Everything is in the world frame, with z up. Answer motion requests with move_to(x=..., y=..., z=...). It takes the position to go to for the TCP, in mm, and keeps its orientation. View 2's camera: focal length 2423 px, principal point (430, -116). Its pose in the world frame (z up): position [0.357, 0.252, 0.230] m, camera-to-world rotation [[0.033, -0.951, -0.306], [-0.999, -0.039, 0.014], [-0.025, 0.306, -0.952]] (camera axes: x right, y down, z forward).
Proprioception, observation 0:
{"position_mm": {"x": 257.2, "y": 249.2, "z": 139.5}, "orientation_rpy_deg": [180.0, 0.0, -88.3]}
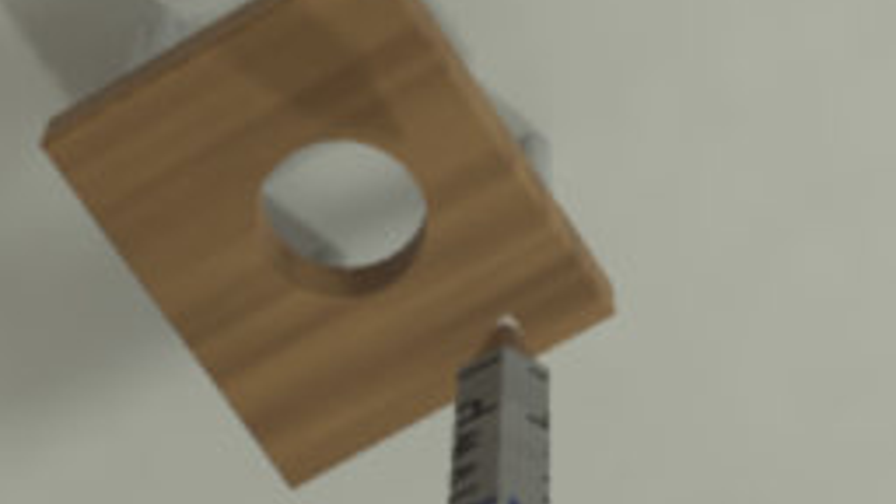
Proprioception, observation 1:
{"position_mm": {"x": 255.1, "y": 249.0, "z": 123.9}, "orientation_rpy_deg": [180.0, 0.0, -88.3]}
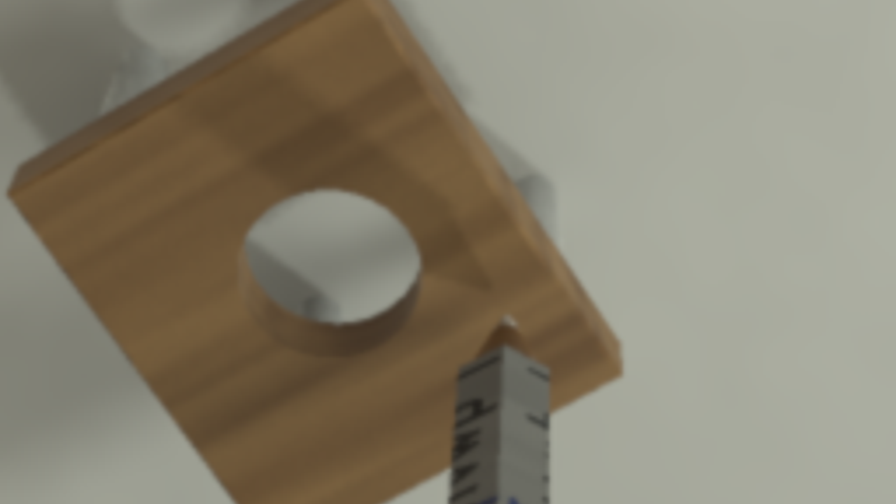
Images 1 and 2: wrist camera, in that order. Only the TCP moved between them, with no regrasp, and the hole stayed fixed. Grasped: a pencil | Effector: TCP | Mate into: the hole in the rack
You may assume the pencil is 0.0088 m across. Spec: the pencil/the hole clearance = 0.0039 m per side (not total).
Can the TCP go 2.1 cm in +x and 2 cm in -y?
move_to(x=276.1, y=229.0, z=123.9)

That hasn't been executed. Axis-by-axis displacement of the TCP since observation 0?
{"x": -2.1, "y": -0.2, "z": -15.6}
